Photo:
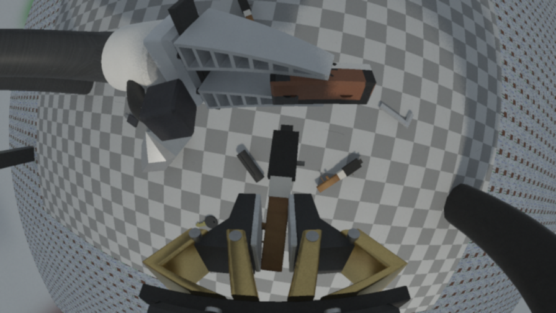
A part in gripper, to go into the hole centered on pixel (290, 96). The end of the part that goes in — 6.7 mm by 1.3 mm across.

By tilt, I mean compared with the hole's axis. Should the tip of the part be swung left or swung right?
It should be swung left.

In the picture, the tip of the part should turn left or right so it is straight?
left

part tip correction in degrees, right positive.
-6

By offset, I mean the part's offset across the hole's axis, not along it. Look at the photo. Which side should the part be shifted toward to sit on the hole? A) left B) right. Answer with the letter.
B

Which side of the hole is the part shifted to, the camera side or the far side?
The far side, 10.6 mm.
